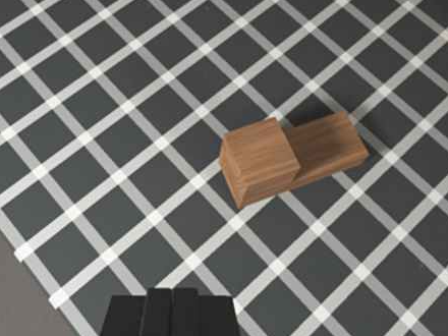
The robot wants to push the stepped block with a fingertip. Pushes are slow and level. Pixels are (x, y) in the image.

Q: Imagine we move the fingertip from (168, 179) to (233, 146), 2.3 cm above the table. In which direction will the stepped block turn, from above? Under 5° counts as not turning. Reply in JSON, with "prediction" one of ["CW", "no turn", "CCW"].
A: {"prediction": "CW"}
